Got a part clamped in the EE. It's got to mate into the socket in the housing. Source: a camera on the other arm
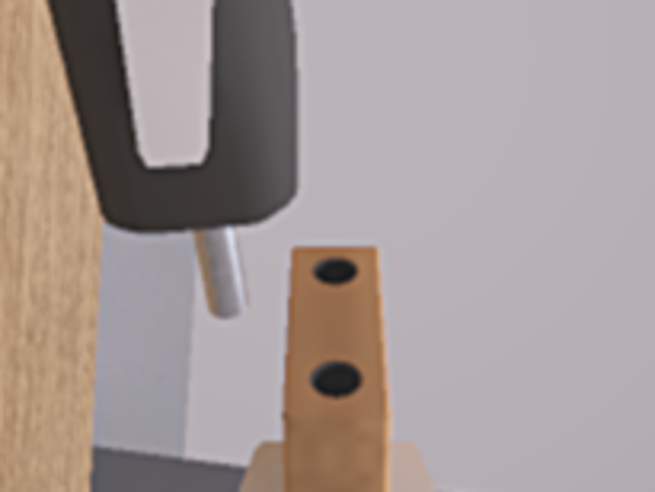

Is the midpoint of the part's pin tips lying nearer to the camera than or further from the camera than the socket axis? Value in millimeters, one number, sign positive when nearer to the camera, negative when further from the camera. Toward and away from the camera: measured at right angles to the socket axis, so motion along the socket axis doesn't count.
-1
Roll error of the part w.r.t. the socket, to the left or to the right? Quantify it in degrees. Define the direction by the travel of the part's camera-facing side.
1.5° right
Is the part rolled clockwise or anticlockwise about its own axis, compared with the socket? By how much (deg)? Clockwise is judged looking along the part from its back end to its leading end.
1.5° anticlockwise
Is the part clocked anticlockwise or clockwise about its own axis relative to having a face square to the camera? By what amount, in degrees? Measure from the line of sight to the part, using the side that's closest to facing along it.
9.4° clockwise
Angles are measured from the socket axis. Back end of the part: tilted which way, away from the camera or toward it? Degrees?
Toward the camera, 3.8°
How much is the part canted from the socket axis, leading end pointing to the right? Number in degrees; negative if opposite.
5.2
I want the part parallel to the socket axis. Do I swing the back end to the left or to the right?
right
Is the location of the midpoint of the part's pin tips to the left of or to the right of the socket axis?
left
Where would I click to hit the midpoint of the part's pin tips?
[233, 248]
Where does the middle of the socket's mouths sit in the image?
[335, 321]
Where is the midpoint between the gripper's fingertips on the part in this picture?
[169, 69]
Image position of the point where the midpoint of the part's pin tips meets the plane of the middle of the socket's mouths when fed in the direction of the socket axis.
[237, 320]
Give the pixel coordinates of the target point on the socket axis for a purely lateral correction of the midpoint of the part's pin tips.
[335, 249]
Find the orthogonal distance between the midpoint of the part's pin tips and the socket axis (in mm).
11
